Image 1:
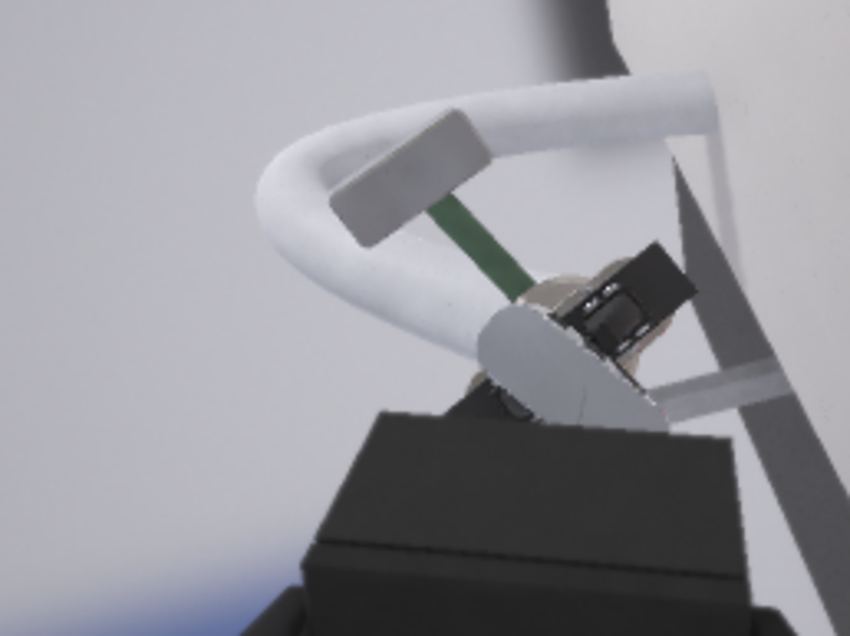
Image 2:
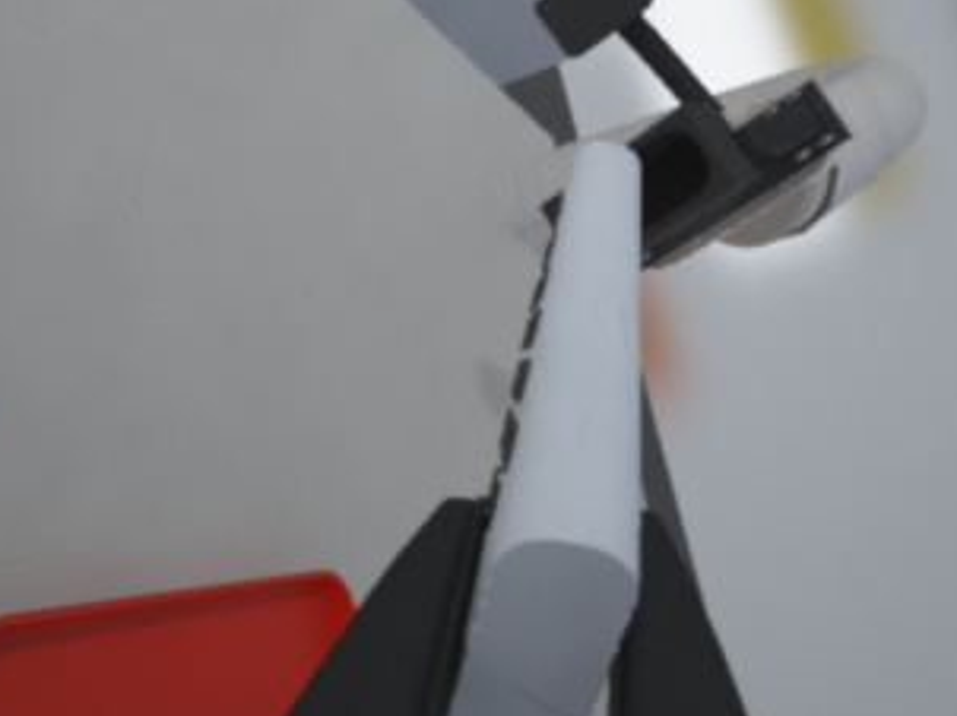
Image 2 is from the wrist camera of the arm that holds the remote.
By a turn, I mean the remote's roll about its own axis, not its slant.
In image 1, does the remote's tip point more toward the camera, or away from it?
Toward
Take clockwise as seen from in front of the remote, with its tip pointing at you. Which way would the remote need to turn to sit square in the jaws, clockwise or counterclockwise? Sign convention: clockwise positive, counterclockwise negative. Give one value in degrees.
12
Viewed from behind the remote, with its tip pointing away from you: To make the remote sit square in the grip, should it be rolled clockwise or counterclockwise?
Counterclockwise
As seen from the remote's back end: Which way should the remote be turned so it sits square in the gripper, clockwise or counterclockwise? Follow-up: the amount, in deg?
Counterclockwise, 12°
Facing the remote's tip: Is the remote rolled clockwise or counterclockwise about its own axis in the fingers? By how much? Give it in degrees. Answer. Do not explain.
Counterclockwise, 12°
